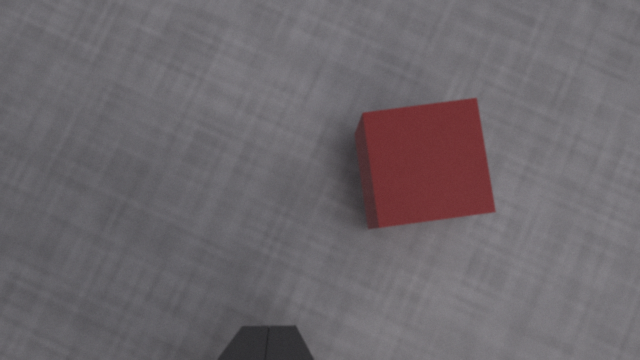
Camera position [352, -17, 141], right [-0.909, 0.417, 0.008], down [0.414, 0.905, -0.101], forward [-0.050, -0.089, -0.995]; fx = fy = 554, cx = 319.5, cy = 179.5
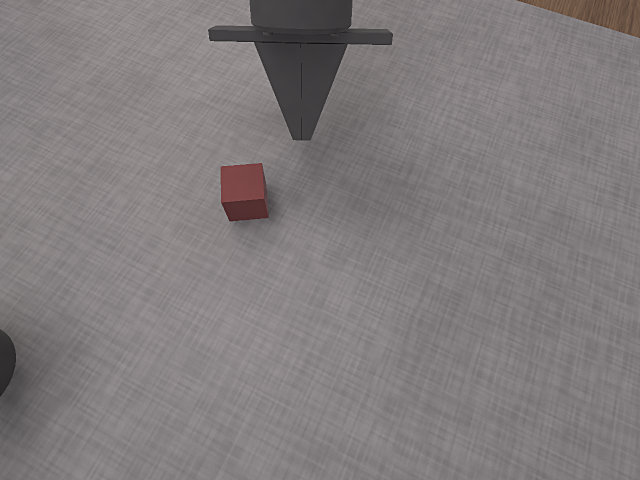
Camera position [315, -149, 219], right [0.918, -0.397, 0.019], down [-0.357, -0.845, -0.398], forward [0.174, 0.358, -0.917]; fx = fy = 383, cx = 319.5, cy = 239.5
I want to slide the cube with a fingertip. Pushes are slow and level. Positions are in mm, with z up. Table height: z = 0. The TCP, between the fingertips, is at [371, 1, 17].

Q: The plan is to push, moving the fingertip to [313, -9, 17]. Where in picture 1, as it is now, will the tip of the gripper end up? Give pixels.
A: [487, 195]

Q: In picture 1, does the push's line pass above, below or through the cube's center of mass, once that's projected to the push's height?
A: Below it

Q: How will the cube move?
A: It slides, and turns counterclockwise by about 15° (seen from above).

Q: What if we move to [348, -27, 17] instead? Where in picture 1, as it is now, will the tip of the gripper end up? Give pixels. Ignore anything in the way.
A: [314, 186]
